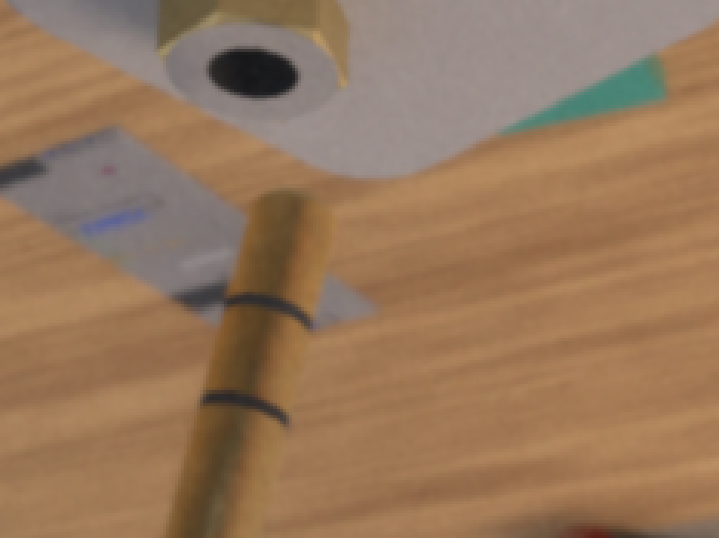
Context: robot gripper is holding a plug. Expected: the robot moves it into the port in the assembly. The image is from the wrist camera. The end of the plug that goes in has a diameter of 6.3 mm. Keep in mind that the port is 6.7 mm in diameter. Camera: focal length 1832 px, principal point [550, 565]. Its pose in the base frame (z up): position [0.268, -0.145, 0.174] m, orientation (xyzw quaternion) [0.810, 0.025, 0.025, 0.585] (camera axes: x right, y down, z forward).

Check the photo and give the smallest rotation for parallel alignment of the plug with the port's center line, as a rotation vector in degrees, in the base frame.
[-1, 11, 0]
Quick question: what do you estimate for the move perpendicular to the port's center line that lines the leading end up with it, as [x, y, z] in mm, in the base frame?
[-3.3, 2.4, 0.0]
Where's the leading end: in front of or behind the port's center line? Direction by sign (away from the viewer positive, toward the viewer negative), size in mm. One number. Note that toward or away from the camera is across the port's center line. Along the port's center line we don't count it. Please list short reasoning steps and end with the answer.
Leading end at [297, 203], port at [253, 73]
Gap along the axis ≈ 9.3 mm
Pushed straight in, it lands at [301, 92]
Its miss has a component of 15.5 px away from the viewer
Scale that way ≈ 7.61 px/mm
Offset = 15.5 / 7.61 = 2.0 mm
So: 2.0
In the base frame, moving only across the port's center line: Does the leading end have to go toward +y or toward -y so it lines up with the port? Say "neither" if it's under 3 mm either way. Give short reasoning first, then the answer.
Move to the right ≈ -3.6 mm, along [1.00, -0.09, 0.00]
Move away from the viewer ≈ -2.0 mm, along [-0.09, -1.00, 0.00]
y: -3.6 × -0.09 + -2.0 × -1.0 = 2.3 mm
So: neither
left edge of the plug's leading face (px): [267, 196]
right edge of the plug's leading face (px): [327, 211]
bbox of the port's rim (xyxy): [206, 46, 299, 98]
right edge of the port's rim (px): [299, 77]
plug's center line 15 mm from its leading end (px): [249, 390]
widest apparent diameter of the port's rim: 93 px
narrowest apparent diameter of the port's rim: 51 px
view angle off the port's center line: 57°
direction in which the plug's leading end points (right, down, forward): [0.18, -0.93, 0.31]
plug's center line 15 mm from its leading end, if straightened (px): [290, 394]
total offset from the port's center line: 4.1 mm
